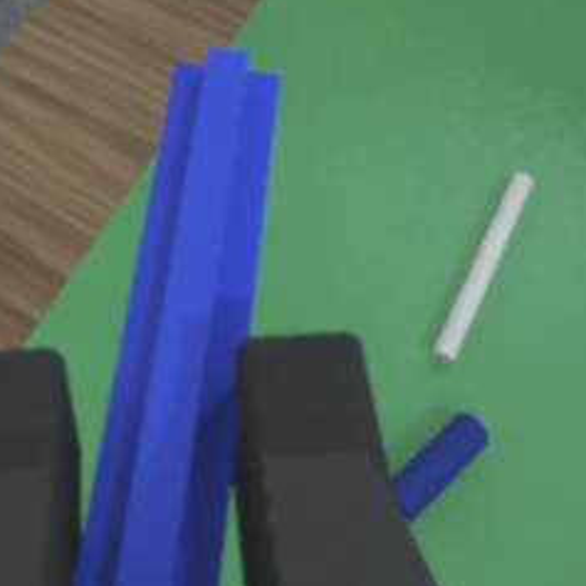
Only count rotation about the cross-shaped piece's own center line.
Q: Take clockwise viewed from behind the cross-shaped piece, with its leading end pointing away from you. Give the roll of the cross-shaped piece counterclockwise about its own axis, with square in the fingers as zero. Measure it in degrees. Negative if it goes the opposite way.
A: 1.0
